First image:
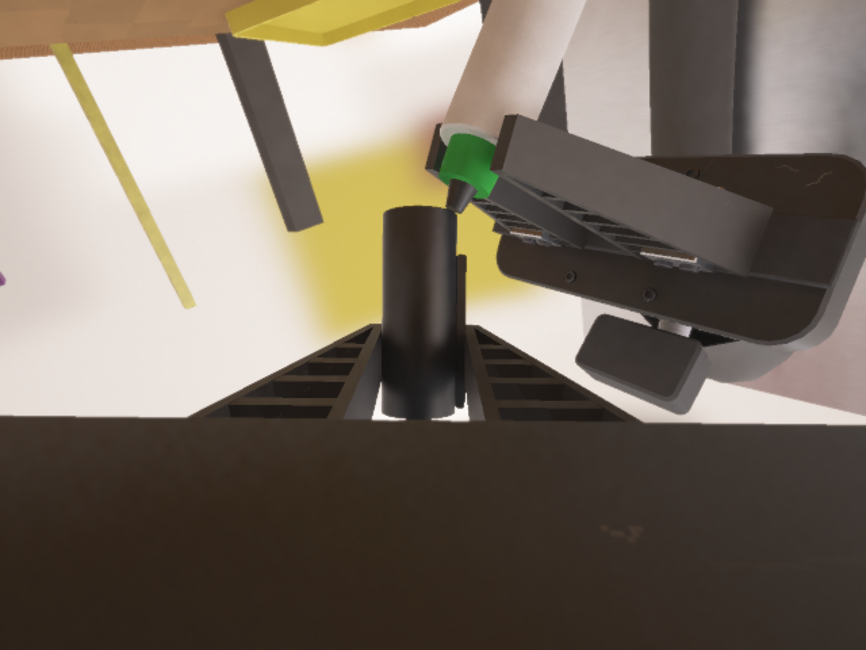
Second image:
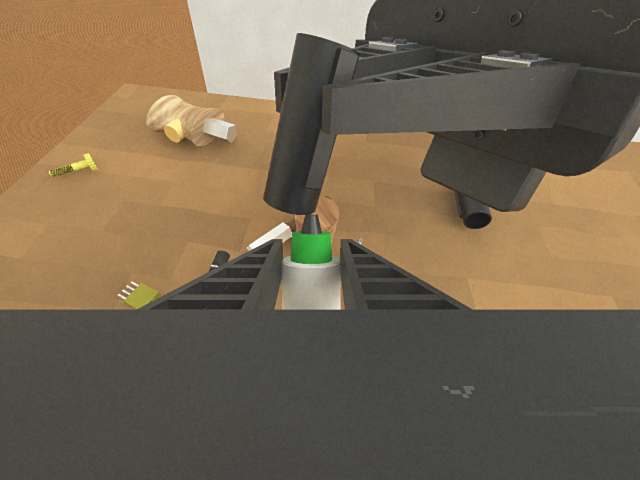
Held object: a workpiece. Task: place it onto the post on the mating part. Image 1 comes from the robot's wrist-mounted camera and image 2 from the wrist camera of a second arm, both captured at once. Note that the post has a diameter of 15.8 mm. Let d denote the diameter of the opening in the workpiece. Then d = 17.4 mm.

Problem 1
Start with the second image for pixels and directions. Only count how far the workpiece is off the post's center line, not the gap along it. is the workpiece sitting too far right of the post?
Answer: no
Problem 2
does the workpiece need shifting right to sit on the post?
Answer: yes
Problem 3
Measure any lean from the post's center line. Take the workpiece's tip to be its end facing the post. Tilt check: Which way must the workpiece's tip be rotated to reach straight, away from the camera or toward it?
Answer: The tip must be rotated 17.1° toward the camera.
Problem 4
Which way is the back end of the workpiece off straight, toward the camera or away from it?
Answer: Toward the camera, by 17.1°.
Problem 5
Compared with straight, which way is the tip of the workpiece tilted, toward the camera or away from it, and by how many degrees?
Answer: Away from the camera, 17.1°
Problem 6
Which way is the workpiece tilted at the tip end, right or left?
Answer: Left
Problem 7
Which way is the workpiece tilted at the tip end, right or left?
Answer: Left
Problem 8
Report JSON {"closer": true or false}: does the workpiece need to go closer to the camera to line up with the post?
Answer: {"closer": true}
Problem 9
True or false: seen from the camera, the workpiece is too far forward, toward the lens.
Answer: False
